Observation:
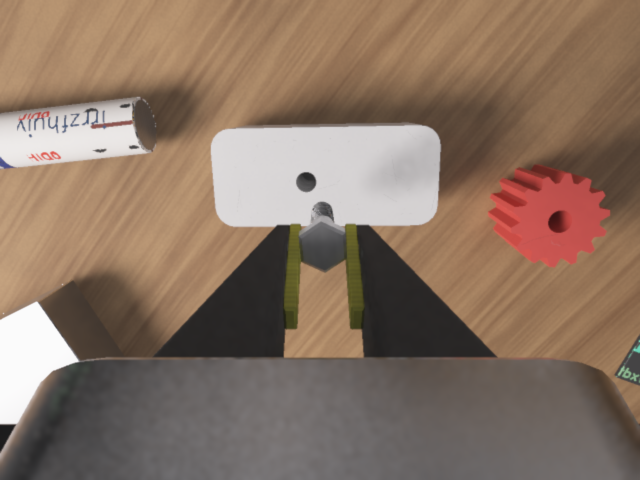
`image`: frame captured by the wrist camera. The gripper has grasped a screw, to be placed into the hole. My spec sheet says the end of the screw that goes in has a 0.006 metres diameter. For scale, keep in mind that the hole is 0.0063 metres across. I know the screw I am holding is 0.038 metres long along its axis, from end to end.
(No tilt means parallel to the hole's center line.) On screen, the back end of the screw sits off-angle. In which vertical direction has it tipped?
Up

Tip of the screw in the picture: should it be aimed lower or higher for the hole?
higher

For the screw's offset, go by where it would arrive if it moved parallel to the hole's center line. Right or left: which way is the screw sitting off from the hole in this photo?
right

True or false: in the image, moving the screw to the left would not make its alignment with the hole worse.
True

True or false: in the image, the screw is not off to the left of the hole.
True

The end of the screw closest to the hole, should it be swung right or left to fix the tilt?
It should be swung right.

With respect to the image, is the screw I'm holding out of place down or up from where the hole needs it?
down

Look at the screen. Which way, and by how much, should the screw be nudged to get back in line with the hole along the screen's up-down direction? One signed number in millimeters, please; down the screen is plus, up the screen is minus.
-5.8 mm

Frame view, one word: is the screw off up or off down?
down
